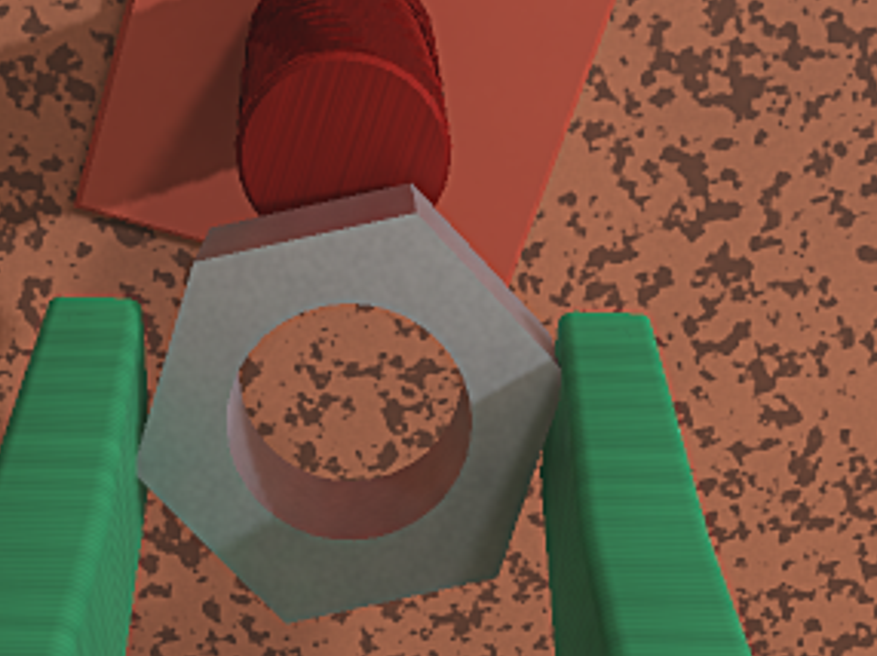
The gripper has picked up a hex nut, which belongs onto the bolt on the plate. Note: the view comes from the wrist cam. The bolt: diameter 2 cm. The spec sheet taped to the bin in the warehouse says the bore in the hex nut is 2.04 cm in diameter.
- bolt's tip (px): (343, 158)
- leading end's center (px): (350, 374)
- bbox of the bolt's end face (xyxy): [243, 60, 444, 252]
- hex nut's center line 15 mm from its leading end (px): (349, 417)
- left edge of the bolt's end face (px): (242, 161)
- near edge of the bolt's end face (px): (340, 60)
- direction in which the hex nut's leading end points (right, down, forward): [-0.03, -0.25, 0.97]
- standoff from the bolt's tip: 0.0048 m
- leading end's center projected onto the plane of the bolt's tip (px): (350, 351)
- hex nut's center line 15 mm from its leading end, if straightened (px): (353, 452)

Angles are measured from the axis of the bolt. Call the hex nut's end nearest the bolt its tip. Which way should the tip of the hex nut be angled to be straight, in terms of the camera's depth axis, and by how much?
Toward the camera, 12°

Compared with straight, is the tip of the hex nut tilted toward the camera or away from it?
The tip is tilted 12° away from the camera.

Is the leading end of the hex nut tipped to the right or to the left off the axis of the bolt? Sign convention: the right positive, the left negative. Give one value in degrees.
+1

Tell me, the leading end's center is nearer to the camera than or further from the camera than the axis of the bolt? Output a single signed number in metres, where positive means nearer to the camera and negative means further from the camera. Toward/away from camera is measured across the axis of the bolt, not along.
-0.0191

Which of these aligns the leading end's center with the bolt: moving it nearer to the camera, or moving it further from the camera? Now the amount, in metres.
nearer, 0.0191 m
